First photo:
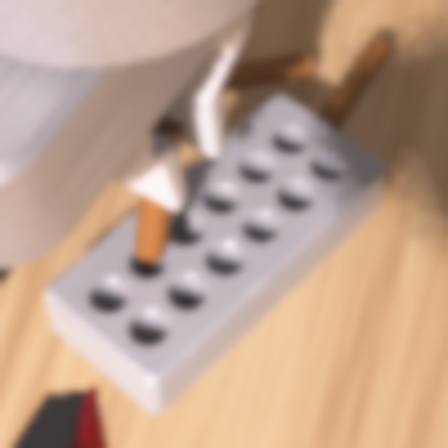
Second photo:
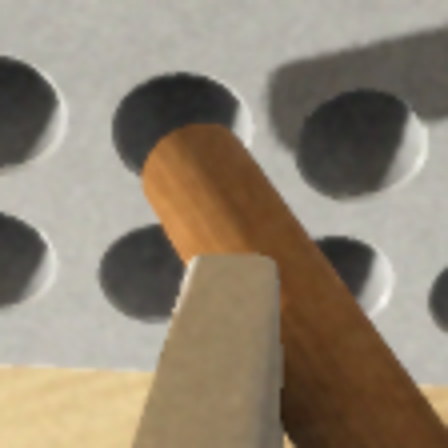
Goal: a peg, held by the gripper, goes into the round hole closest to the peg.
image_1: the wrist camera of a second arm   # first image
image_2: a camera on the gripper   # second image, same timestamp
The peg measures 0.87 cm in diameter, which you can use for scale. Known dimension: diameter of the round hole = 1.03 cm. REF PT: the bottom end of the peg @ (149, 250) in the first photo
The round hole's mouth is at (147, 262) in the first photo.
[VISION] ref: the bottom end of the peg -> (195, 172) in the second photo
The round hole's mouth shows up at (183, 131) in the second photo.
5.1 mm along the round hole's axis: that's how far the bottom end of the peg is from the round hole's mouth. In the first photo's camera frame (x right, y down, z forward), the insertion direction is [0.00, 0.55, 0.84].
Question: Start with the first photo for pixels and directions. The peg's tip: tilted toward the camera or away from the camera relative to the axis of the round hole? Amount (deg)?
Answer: toward, 13.9°

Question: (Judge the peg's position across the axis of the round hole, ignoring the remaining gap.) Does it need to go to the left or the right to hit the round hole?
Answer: left

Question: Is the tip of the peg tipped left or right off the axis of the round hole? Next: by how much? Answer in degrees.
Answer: left, 9.7°

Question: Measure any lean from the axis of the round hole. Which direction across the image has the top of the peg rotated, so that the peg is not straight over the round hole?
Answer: Right
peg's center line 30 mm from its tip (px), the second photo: (354, 414)
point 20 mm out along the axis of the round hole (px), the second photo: (194, 289)
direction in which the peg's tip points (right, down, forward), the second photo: [-0.42, -0.58, 0.69]
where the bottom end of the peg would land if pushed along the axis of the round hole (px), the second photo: (192, 136)
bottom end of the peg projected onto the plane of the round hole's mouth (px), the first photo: (150, 261)

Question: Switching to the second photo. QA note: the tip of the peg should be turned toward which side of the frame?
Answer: Right

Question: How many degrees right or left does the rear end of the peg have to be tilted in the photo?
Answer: 16.8° left.
